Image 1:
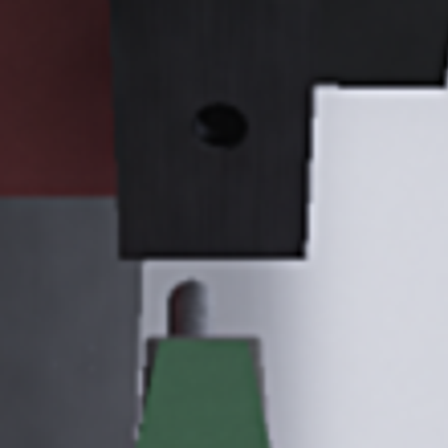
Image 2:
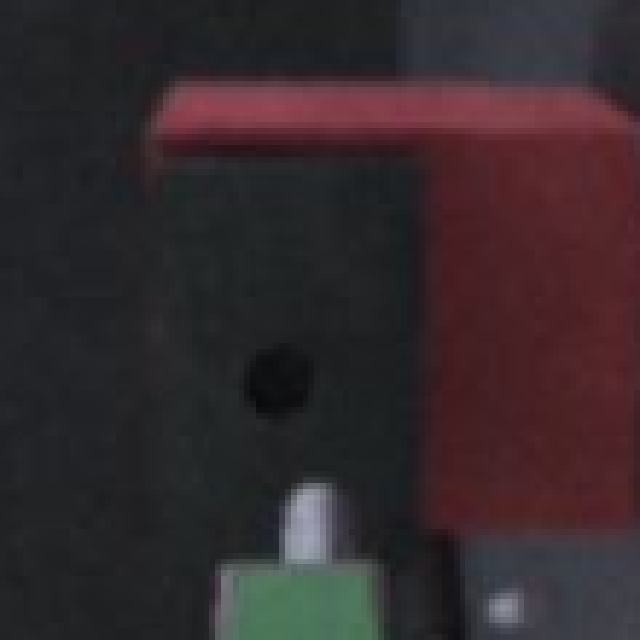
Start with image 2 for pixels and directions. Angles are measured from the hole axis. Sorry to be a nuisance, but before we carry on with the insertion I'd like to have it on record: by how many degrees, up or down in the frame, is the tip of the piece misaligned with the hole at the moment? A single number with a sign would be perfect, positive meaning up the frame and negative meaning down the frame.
+10°
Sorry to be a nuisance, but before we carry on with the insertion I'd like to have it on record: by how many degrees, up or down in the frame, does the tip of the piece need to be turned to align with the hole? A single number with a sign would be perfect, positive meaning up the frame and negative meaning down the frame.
-10°
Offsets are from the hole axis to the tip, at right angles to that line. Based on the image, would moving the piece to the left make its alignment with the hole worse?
No
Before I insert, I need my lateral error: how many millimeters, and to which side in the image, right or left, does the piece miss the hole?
3 mm, right
